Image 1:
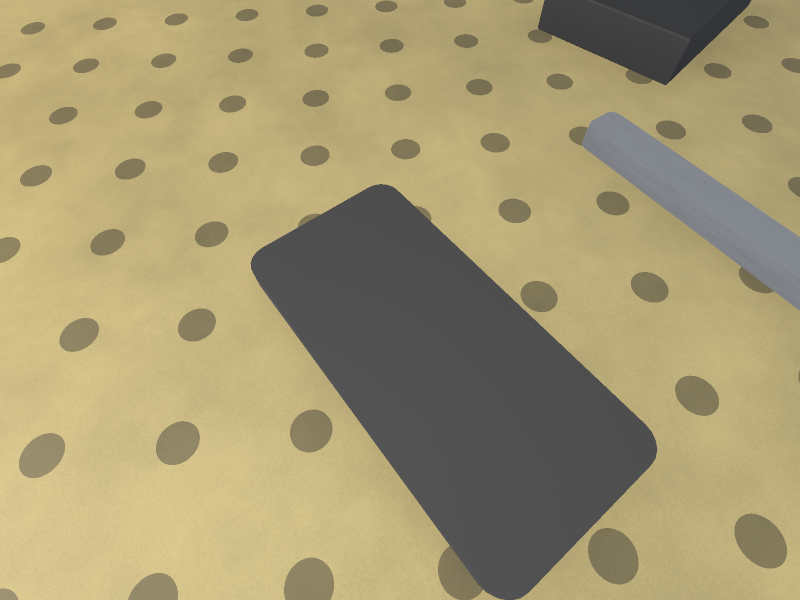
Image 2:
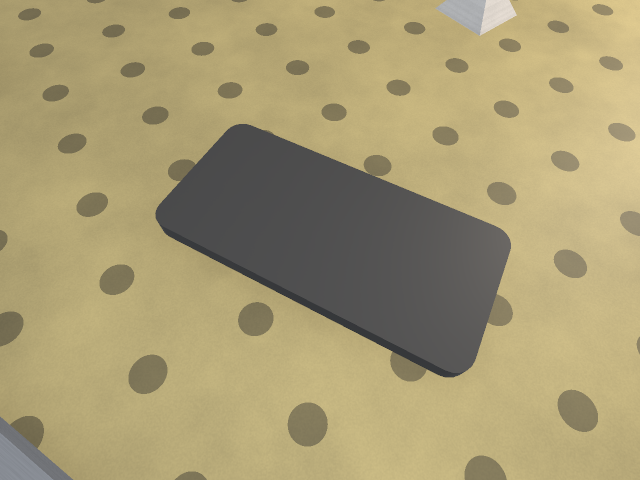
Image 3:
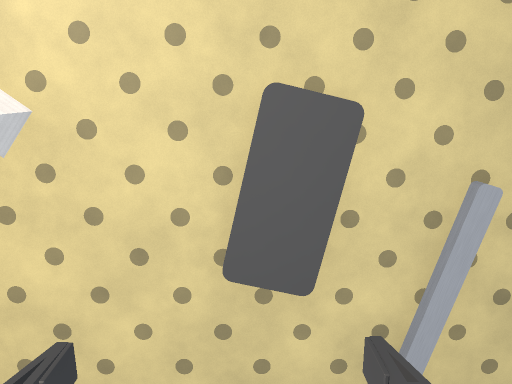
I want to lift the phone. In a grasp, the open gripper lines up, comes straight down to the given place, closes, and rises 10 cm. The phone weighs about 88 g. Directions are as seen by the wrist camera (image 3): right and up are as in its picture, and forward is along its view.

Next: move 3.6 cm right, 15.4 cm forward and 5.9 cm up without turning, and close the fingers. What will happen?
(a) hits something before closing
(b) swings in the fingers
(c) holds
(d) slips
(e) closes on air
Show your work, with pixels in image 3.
Open fingertips: (220, 192) and (352, 191)
Their height above the table: 0.4 cm
Way in: clear.
The fingers overlap it by 0.5 cm from their tips.
Width at the pads: 8.0 cm
Once gripped, the pads press on it about 15° from head-on.
Weight: about 88 g
Center of mass: (289, 194), 0.3 cm horizontally from the middle of where it's gripped
The pads can hold that.
Answer: c

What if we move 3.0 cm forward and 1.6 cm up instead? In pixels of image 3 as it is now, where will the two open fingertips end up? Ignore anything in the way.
(109, 292) and (343, 289)
